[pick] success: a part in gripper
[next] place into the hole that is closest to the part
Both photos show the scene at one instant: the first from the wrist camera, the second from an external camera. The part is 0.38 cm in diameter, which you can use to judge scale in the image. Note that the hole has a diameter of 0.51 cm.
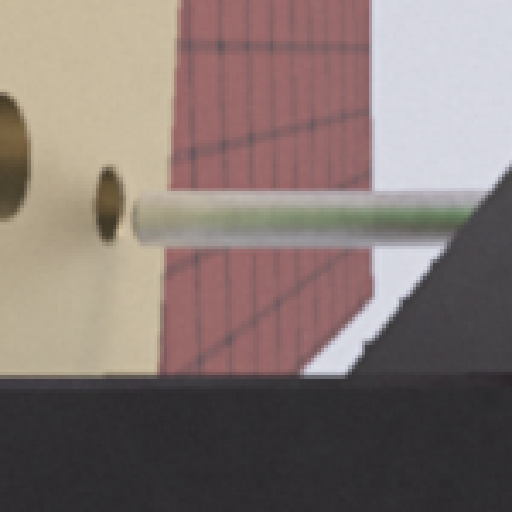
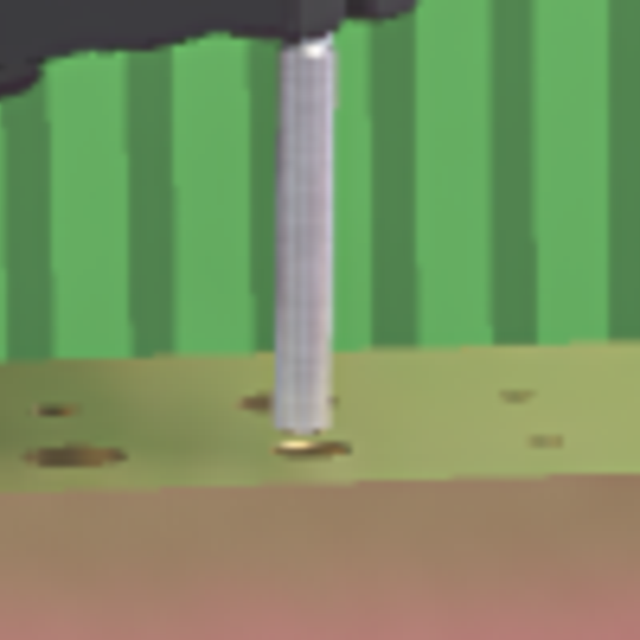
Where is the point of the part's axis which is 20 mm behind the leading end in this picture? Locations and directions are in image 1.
x=439, y=218
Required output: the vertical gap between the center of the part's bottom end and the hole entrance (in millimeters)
2 mm
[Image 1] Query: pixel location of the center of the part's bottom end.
x=139, y=219
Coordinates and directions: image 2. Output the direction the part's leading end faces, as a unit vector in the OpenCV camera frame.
[-0.03, 0.97, 0.25]
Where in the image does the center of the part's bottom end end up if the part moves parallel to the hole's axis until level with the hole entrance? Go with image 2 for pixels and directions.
x=301, y=453
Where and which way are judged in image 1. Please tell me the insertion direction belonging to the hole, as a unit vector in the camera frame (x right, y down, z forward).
[-1.00, -0.02, 0.02]
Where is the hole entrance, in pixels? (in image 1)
x=110, y=205
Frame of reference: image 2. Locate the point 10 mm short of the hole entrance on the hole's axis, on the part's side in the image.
x=308, y=300
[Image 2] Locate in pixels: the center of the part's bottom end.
x=301, y=430
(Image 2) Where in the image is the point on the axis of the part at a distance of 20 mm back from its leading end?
x=305, y=132
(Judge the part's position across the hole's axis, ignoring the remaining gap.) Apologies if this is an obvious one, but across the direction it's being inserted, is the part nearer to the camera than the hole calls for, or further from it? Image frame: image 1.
further
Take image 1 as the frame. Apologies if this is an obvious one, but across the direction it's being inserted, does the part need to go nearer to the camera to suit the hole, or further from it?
nearer
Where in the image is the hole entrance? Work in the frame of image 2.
x=311, y=449
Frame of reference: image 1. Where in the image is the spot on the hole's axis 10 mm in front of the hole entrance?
x=261, y=208
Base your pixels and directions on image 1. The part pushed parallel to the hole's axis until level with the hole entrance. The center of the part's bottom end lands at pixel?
x=116, y=219
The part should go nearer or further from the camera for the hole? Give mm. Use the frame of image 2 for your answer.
Further, 1 mm.
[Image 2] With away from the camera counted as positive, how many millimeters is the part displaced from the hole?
-1 mm
